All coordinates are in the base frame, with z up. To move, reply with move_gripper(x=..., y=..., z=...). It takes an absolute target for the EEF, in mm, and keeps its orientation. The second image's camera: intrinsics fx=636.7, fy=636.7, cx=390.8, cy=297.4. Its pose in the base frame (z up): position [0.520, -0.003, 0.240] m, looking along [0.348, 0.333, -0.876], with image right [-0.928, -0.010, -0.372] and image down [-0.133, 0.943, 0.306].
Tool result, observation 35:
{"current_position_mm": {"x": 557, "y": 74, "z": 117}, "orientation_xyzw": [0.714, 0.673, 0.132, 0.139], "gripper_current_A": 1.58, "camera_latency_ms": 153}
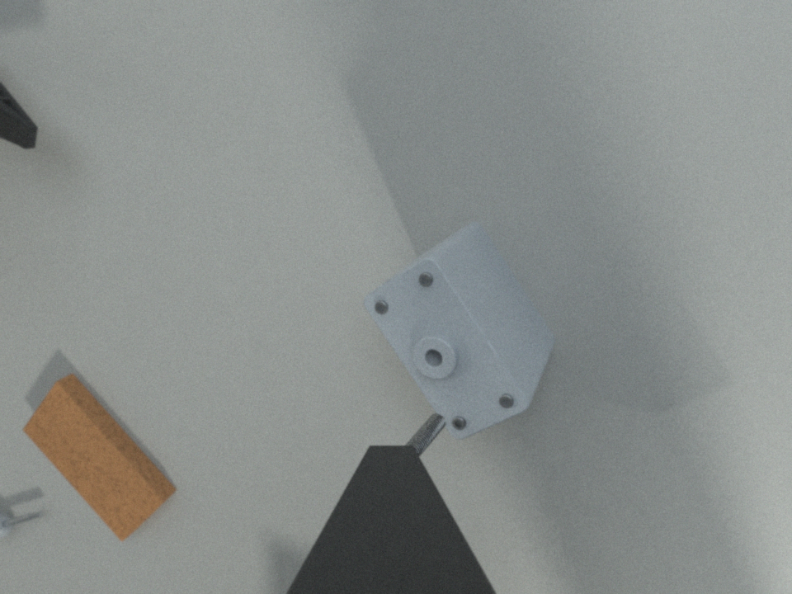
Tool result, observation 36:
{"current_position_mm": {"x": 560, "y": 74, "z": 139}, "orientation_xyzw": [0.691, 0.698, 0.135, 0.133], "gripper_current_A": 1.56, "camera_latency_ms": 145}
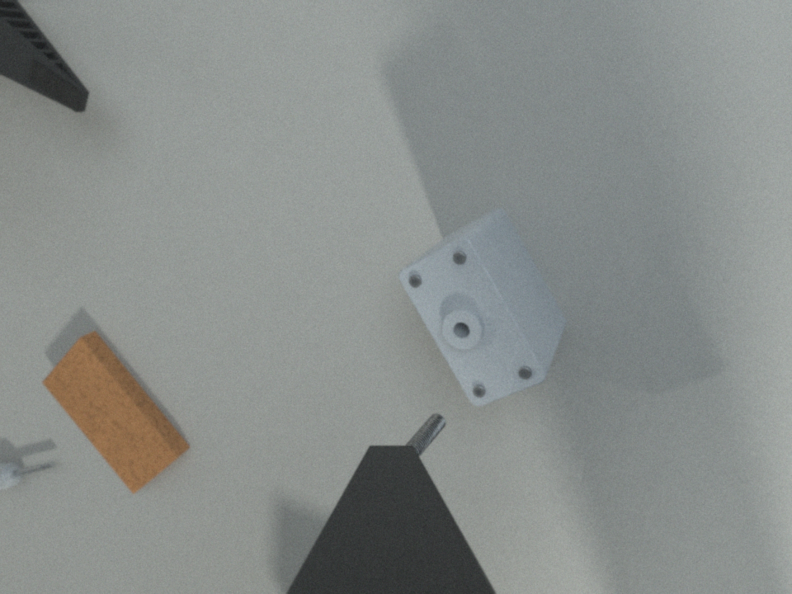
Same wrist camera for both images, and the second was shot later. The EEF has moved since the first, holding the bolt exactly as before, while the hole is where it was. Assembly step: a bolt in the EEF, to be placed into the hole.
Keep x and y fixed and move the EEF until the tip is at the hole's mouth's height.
move_gripper(x=560, y=74, z=77)
